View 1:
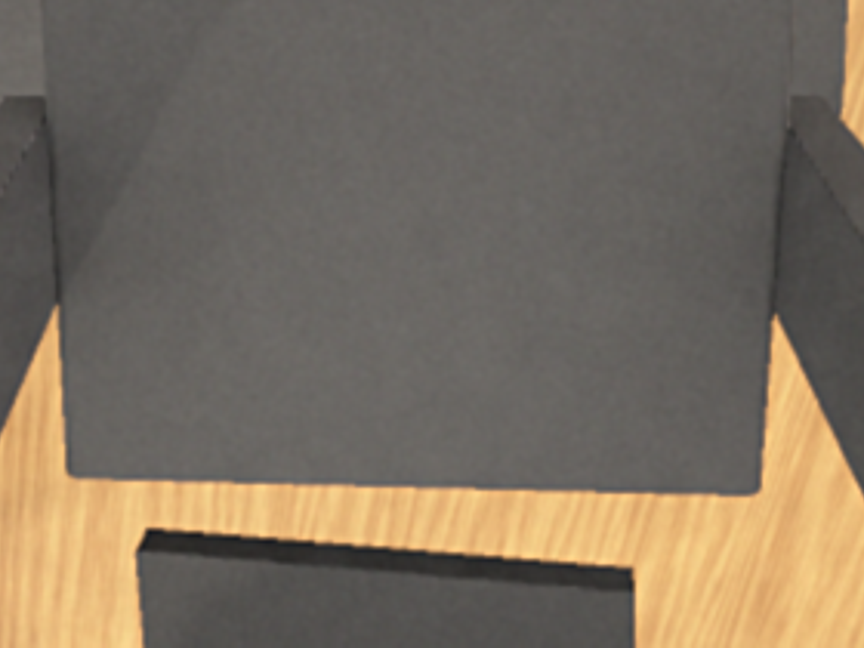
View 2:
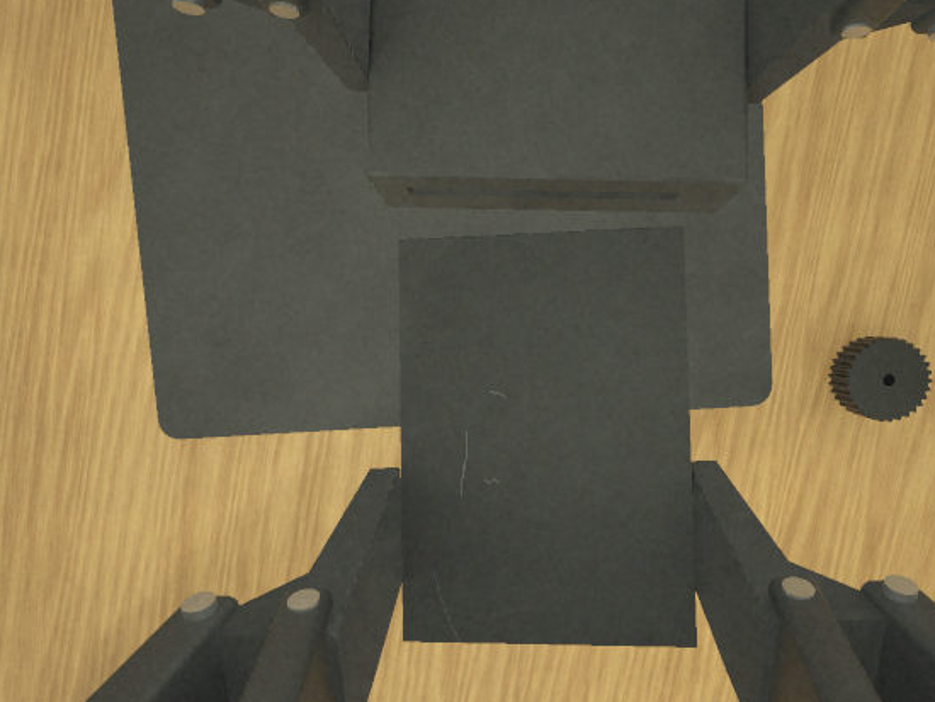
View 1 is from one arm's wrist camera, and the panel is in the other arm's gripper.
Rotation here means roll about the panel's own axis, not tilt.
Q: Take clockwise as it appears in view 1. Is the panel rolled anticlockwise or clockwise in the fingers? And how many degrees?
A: clockwise, 7°

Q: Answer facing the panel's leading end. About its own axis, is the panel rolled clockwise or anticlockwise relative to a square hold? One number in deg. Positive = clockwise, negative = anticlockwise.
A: 7

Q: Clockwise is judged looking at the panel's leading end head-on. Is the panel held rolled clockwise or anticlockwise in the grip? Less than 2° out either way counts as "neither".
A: clockwise
